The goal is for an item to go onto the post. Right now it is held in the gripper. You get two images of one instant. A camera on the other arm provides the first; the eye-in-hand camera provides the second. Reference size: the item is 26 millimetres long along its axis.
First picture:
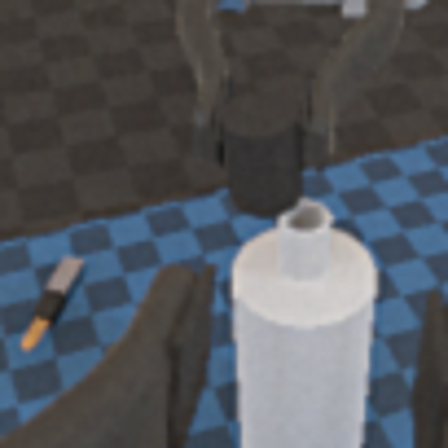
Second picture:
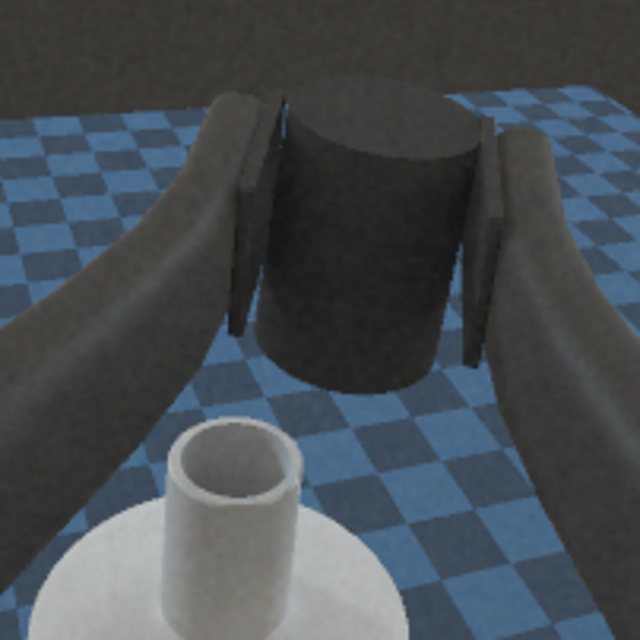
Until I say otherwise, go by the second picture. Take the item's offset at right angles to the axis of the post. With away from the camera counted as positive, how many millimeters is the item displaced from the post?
5.5 mm

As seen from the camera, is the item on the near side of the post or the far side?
far

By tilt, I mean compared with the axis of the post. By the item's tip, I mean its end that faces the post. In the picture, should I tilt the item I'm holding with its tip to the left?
No

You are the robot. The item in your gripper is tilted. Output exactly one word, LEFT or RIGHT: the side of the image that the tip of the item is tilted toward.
LEFT

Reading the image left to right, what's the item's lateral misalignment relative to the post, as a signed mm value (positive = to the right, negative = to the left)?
+10.2 mm

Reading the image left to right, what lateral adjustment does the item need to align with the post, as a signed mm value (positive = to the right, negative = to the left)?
-10.2 mm
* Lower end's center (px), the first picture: (266, 195)
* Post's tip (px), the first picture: (305, 216)
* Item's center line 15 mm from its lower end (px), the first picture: (262, 150)
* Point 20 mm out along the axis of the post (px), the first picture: (306, 160)
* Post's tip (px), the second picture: (236, 458)
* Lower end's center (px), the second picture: (344, 338)
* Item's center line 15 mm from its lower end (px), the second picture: (367, 214)
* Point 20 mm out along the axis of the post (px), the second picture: (250, 293)
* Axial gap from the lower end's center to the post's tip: 12.3 mm
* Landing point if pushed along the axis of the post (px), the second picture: (333, 433)
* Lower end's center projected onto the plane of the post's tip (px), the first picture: (267, 229)
